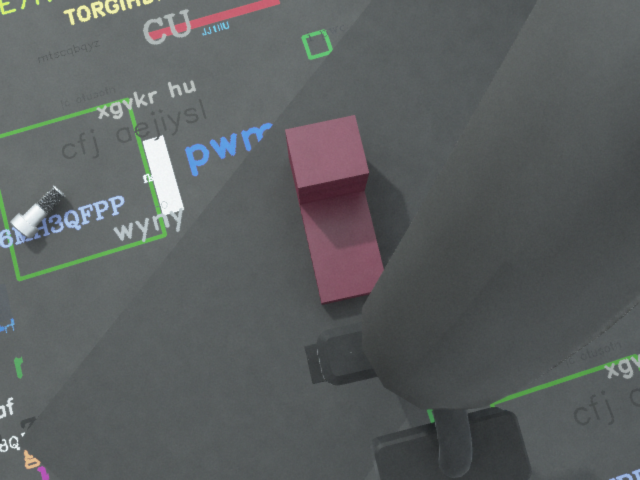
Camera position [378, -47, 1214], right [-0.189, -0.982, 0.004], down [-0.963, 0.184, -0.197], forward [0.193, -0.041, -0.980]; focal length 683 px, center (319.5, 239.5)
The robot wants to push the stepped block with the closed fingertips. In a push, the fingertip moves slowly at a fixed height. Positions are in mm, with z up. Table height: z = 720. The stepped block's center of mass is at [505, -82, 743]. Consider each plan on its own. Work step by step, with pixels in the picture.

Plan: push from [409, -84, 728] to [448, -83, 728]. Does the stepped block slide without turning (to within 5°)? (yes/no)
Center of mass: [331, 189]
Path: [360, 324] to [348, 270]
The line of the push goes through the center of mass.
That leaves almost no lever to turn it.
Answer: yes

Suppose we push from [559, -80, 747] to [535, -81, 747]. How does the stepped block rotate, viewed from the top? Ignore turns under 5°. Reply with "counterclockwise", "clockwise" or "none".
Center of mass: [331, 189]
Path: [315, 117] to [322, 149]
The line of the push goes through the center of mass.
That leaves almost no lever to turn it.
Answer: none

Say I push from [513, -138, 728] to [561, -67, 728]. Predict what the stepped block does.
Center of mass: [331, 189]
Path: [402, 171] to [297, 127]
Looking along the push, its line passes 38 mm right of the center of mass.
Pushing on the right turns it counterclockwise.
Answer: It slides, and turns counterclockwise by about 40° (seen from above).

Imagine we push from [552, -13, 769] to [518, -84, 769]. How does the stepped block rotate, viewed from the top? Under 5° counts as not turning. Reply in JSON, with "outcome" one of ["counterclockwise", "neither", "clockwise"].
Center of mass: [331, 189]
Path: [221, 132] to [331, 160]
Looking along the push, its line passes 13 mm left of the center of mass.
Pushing on the left turns it clockwise.
Answer: {"outcome": "clockwise"}

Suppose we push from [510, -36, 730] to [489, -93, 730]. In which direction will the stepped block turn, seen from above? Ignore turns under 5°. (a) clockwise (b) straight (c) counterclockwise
Center of mass: [331, 189]
Path: [268, 199] to [350, 213]
Looking along the push, its line passes 12 mm right of the center of mass.
Pushing on the right turns it counterclockwise.
Answer: c

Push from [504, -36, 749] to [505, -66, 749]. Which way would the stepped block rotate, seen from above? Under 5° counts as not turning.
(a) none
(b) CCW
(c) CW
Center of mass: [331, 189]
Path: [268, 200] to [310, 192]
The line of the push goes through the center of mass.
That leaves almost no lever to turn it.
Answer: a
